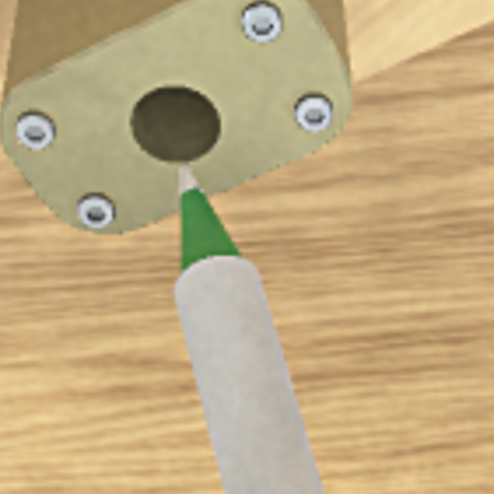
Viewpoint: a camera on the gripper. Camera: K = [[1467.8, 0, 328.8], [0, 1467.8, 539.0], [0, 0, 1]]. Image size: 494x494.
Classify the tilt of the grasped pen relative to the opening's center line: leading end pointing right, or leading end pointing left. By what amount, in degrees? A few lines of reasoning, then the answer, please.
Leading end at [184, 169]
30 mm back along its center line: [241, 373]
If it were straight, that would be at [180, 351]
The difference has a component of 62.0 px right
At about 10.04 px/mm, that's 62.0 / 10.04 = 6.2 mm
Its rear end leans asin(6.2 / 30) = 12° that way, so its leading end points left
Answer: left, 12 degrees

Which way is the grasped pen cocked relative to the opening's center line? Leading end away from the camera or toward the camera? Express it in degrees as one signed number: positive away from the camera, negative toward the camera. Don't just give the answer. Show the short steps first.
Leading end at [184, 169]
30 mm back along its center line: [241, 373]
If it were straight, that would be at [180, 351]
The difference has a component of 25.7 px away from the camera
At about 7.4 px/mm, that's 25.7 / 7.4 = 3.5 mm
Its rear end leans asin(3.5 / 30) = 7° that way, so its leading end points toward the camera
Answer: -7
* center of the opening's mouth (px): [175, 125]
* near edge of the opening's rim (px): [176, 85]
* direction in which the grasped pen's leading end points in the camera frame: [-0.24, -0.82, 0.52]
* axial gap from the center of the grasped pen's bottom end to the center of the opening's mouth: 8.2 mm
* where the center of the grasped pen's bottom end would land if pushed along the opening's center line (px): [185, 127]
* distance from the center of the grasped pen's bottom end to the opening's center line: 1.2 mm
